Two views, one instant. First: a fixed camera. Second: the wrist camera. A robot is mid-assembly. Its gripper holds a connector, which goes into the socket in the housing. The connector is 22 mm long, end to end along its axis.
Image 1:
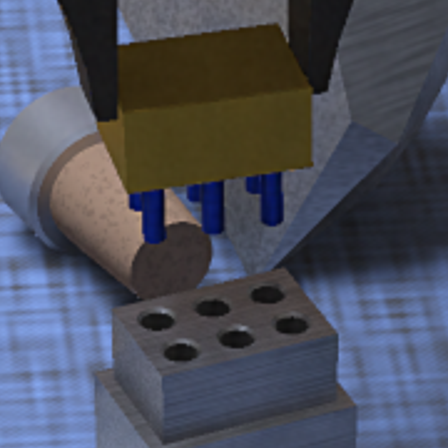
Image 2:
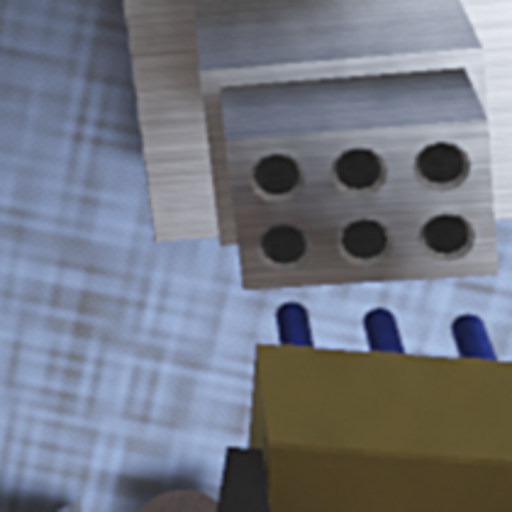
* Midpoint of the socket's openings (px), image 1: (224, 321)
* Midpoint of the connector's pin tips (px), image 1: (205, 212)
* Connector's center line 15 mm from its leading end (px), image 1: (203, 115)
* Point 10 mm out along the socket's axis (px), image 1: (224, 258)
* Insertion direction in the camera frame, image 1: [-0.04, 0.78, 0.63]
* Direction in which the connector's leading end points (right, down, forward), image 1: [-0.03, 0.77, 0.63]
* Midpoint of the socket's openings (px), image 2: (362, 207)
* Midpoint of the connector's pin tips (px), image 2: (375, 358)
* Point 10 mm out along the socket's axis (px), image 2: (377, 267)
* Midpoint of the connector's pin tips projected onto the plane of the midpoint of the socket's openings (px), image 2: (357, 280)
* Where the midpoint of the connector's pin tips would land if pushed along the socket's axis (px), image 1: (206, 287)

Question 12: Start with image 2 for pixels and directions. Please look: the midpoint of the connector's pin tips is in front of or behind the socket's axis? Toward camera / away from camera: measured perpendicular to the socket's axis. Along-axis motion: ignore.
Behind

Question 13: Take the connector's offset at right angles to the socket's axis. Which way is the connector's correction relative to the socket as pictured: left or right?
Right

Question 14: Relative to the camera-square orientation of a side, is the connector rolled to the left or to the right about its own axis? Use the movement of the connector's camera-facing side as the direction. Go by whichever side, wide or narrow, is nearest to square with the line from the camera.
Right

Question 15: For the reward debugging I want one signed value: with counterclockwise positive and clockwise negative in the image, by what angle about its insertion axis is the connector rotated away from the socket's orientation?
-9°

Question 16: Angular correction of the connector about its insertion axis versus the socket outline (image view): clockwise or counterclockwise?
counterclockwise

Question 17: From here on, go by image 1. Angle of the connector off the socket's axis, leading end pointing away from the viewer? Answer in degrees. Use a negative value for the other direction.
0

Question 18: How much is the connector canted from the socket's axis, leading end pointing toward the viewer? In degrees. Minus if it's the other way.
0

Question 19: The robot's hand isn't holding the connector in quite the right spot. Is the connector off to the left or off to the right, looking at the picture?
It's off to the left.

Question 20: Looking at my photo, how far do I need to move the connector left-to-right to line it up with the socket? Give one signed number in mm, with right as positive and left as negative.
+2.3 mm
